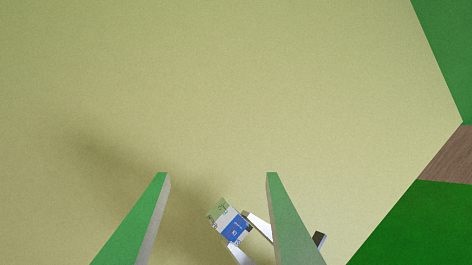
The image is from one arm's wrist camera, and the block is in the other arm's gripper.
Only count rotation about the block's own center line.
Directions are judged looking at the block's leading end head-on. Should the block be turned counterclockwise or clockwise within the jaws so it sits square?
counterclockwise

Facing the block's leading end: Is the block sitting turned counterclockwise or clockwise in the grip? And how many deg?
clockwise, 13°

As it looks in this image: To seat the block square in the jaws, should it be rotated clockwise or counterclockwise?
counterclockwise

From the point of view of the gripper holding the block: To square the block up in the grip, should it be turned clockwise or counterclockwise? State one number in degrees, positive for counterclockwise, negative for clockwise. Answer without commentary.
-13

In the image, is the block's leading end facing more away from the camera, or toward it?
toward
